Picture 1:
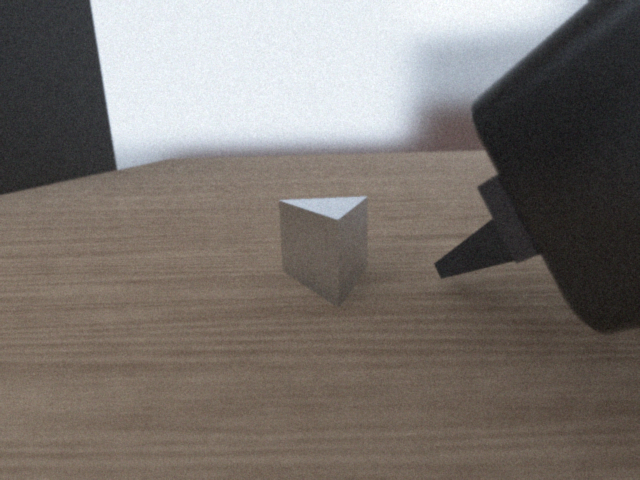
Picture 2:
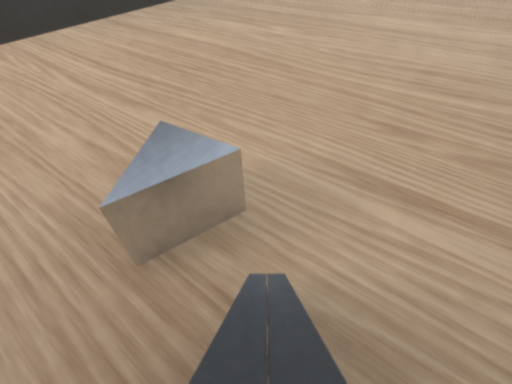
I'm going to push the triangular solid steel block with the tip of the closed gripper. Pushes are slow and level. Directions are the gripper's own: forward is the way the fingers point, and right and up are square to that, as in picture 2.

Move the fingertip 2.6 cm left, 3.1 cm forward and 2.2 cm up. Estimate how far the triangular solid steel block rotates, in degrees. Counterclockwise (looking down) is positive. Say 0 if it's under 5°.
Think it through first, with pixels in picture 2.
The push goes from (267, 281) to (208, 202).
In picture 2, it goes mostly up.
The center of mass is at (181, 187). Projected to the push's height, it's at (186, 204).
The push's line passes right of the center of mass.
Pushing up, right of the center of mass, turns it counterclockwise.
Answer: 17
